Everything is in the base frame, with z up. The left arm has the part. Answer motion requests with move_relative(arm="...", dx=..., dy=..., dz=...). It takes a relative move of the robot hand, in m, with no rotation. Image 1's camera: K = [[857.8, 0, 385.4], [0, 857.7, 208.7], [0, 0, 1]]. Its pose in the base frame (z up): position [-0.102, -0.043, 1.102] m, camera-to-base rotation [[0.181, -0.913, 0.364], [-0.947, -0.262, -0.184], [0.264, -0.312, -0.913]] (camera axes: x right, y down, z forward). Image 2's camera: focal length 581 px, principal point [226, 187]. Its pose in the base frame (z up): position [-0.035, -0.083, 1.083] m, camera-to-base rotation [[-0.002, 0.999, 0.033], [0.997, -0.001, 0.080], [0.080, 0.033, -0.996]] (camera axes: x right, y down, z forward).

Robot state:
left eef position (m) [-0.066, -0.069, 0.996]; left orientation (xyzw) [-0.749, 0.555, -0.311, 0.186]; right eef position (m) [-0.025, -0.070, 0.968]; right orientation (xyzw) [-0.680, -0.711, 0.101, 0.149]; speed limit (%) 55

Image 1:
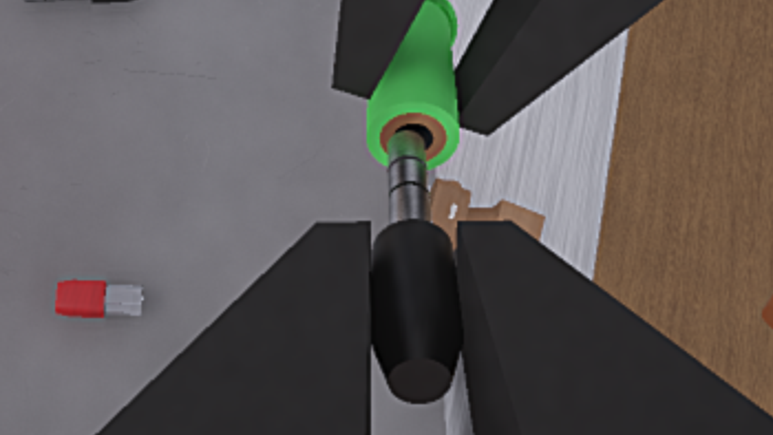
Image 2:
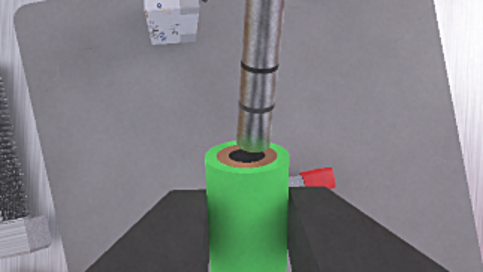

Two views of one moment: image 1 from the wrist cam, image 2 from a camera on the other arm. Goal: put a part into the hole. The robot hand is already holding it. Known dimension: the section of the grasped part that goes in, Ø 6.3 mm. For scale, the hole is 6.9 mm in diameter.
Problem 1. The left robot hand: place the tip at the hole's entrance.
move_relative(arm="left", dx=0.002, dy=-0.001, dz=0.000)
